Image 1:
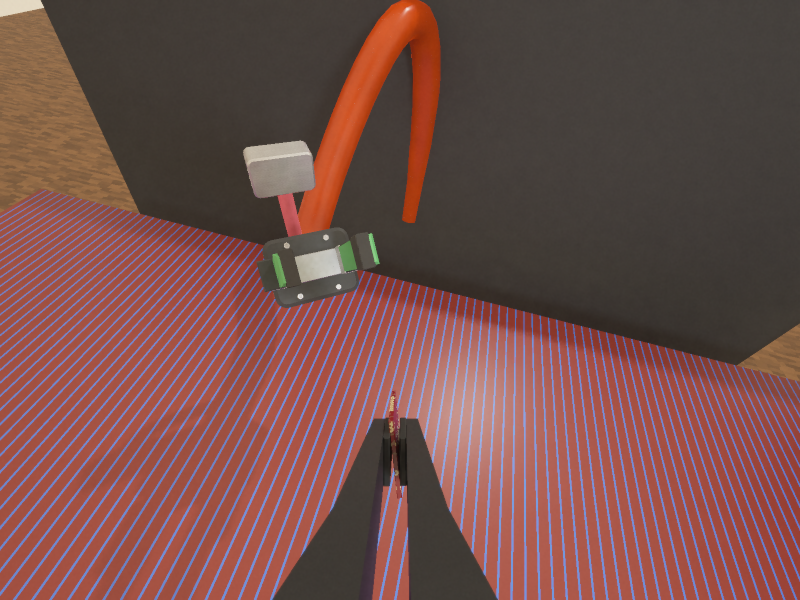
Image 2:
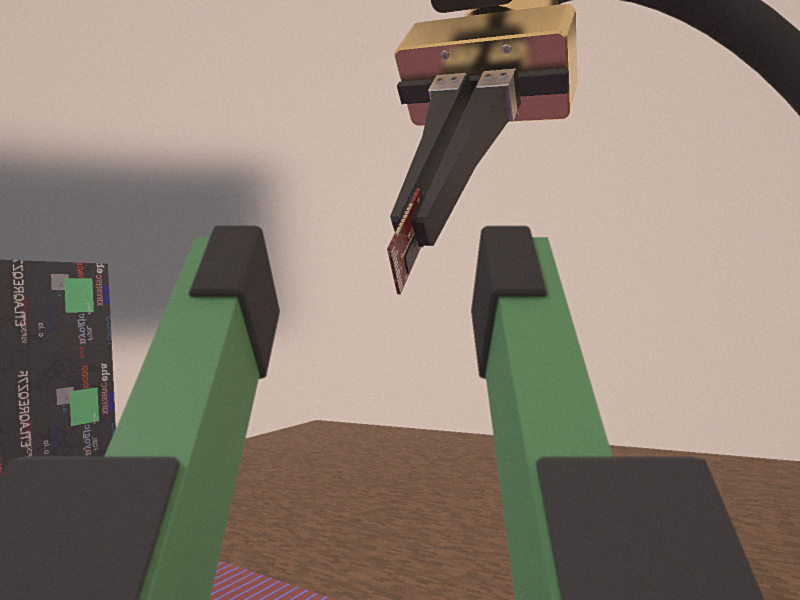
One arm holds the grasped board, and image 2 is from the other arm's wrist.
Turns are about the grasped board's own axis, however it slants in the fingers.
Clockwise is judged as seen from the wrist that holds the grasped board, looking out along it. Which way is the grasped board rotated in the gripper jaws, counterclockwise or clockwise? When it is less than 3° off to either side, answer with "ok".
counterclockwise

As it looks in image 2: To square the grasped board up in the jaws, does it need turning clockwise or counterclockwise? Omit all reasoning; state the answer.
counterclockwise

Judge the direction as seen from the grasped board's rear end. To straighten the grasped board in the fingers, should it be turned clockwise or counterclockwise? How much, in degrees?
6° clockwise
